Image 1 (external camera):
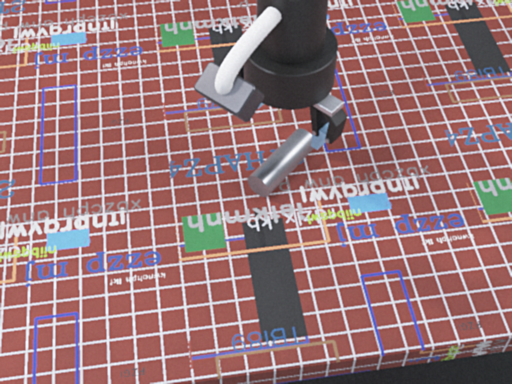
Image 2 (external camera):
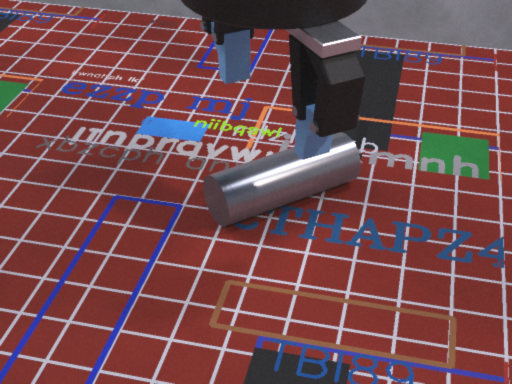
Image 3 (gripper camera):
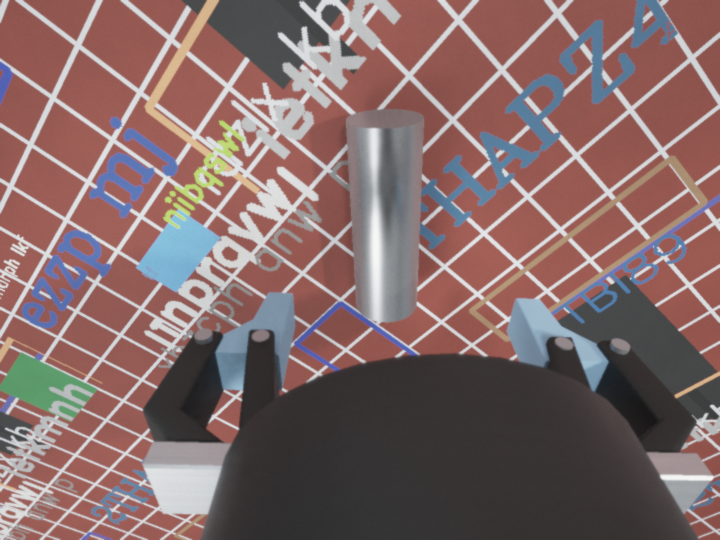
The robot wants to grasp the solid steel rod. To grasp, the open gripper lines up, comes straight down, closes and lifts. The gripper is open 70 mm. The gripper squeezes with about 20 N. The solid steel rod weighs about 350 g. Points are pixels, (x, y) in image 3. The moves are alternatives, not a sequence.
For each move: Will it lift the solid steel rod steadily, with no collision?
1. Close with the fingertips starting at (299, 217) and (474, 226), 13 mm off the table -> Yes
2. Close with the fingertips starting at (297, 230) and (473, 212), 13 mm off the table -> Yes
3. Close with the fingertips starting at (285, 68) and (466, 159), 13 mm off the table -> No
